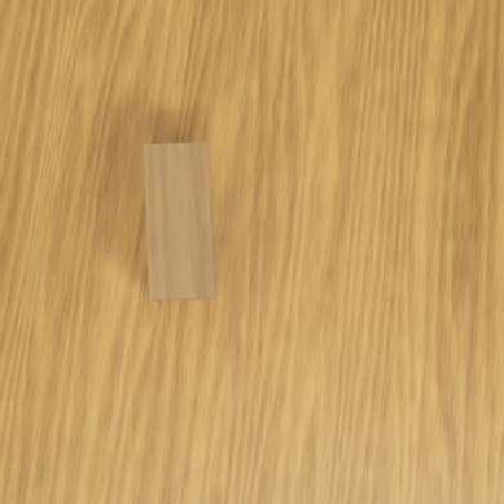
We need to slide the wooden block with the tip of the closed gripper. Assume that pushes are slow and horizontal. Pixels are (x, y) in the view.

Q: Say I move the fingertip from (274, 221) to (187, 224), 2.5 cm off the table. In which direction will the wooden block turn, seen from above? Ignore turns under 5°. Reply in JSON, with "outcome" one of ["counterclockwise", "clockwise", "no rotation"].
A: {"outcome": "no rotation"}
